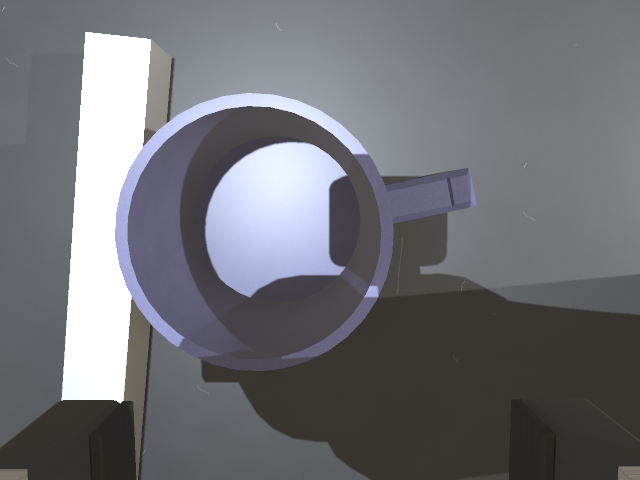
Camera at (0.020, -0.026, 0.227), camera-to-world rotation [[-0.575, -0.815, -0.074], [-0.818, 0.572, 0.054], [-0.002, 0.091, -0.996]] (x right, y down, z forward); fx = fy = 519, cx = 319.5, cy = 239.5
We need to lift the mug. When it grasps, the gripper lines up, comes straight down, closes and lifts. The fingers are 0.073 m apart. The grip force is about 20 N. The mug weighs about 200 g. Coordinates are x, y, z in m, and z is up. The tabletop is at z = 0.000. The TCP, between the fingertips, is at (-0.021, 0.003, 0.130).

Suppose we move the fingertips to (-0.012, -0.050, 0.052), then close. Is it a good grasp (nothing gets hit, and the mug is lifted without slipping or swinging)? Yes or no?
Yes

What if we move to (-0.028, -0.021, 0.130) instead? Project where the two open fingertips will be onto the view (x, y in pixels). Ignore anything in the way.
(256, 409) and (632, 407)

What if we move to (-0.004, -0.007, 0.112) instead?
(153, 327) and (474, 326)

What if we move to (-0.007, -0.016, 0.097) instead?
(205, 303) and (492, 302)

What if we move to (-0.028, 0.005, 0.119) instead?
(166, 455) and (500, 454)
